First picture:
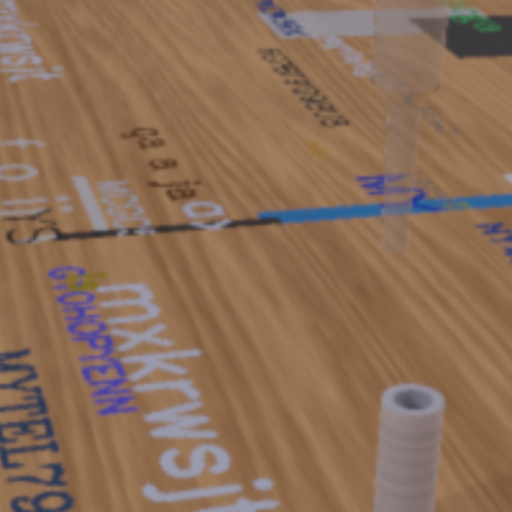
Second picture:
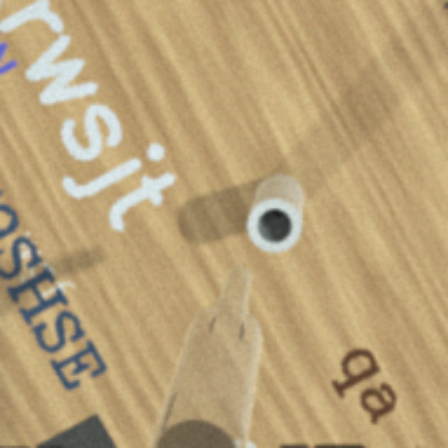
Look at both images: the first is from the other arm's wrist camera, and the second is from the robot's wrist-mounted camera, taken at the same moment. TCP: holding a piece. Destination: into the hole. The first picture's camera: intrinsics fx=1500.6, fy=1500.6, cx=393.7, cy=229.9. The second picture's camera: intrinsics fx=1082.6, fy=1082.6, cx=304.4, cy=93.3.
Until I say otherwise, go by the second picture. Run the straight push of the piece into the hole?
No. Swing the piece's tail end 2 degrees up in the image, pivoting on its tip. Shift the piece 4.0 mm right and 1.9 mm up in the image. Then slide it straight in.
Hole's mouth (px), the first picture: (413,399)
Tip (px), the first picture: (394,247)
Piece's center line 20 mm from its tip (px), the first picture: (404,107)
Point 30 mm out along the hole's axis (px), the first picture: (429,203)
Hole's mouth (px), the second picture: (274,225)
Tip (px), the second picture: (239,277)
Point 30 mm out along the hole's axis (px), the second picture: (265,276)
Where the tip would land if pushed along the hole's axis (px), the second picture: (250,237)
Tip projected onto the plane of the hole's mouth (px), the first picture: (382,402)

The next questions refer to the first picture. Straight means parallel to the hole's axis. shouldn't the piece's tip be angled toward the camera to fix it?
yes

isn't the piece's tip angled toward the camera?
no
